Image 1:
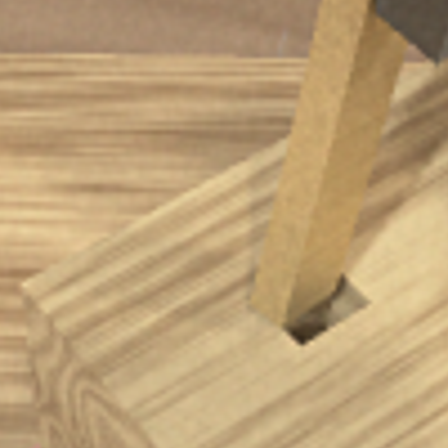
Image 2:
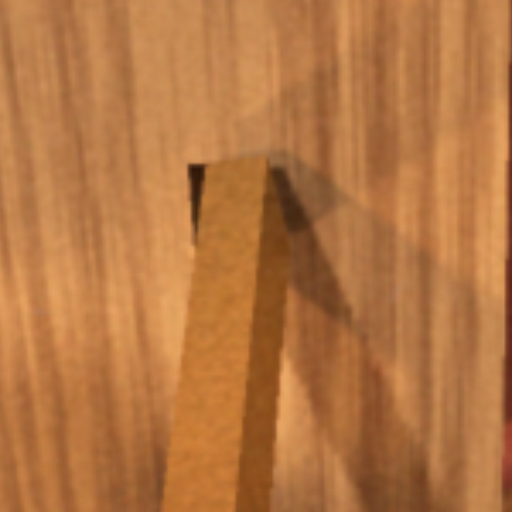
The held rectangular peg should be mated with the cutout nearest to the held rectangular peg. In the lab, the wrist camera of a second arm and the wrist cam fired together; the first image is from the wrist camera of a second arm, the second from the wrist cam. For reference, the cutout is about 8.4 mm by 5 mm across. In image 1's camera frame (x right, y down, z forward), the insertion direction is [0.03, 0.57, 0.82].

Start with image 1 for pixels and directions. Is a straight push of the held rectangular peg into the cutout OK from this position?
No. Swing the held rectangular peg's tail end 6° to the left and 8° toward the viewer, pivoting on its tip. Twist it 8° clockwise, as seen from its tail end. Shift the held rectangular peg 3 mm to the right. Then guide it straight in.
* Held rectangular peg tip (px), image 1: (292, 299)
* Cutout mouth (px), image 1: (319, 307)
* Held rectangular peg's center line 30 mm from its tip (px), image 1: (363, 32)
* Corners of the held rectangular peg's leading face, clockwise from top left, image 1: (248, 305), (302, 269), (334, 294), (280, 331)
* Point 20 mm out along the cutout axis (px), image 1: (341, 158)
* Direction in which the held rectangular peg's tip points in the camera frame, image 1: [-0.09, 0.66, 0.75]
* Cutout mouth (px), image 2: (229, 222)
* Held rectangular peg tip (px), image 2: (249, 202)
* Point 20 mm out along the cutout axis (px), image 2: (194, 391)
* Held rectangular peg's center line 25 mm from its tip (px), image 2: (221, 479)
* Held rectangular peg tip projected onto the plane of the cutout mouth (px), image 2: (250, 194)
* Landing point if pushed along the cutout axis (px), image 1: (291, 307)
